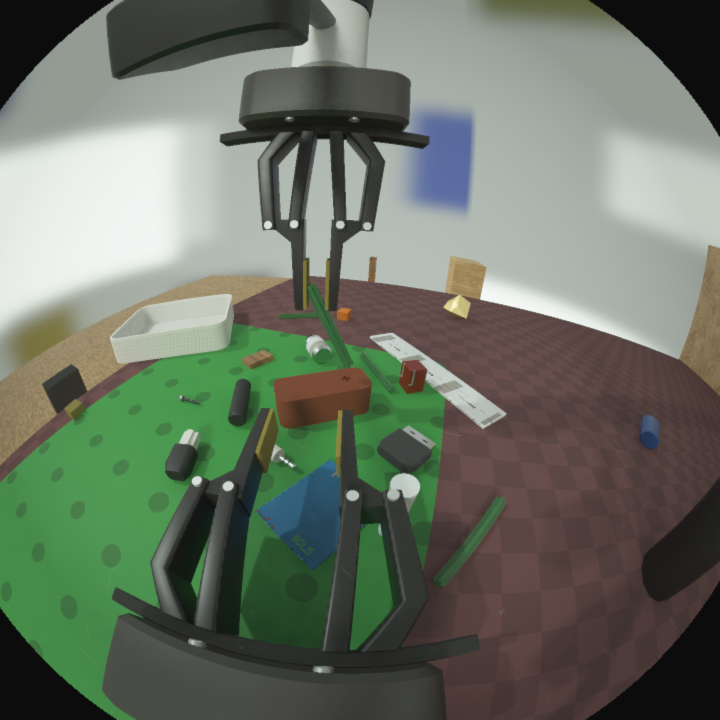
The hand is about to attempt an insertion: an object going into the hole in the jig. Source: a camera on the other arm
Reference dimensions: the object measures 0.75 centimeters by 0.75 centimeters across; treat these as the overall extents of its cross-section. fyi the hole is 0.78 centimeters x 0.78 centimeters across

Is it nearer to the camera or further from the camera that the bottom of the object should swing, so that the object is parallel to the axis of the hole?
Nearer

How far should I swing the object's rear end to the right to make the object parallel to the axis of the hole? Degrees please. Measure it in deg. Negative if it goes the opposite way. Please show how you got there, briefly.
Bottom at (348, 365)
50 mm back along its center line: (321, 309)
If it were straight, that would be at (352, 300)
The difference has a component of 30.1 px to the left
At about 1.53 px/mm, that's 30.1 / 1.53 = 19.7 mm
Its rear end leans asin(19.7 / 50) = 23° that way, so its bottom points to the right
Answer: 23

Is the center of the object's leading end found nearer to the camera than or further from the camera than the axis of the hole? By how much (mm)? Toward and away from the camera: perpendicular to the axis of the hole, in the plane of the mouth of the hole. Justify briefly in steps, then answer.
Bottom at (348, 365), hole at (346, 378)
Gap along the axis ≈ 13.3 mm
Pushed straight in, it lands at (348, 380)
Its miss has a component of 2.0 px nearer to the camera
Scale that way ≈ 0.7 px/mm
Offset = 2.0 / 0.7 = 2.9 mm
Answer: 2.9 mm nearer
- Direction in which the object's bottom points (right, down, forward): [0.35, 0.73, 0.59]
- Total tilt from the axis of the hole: 26°
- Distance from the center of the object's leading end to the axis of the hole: 3.2 mm
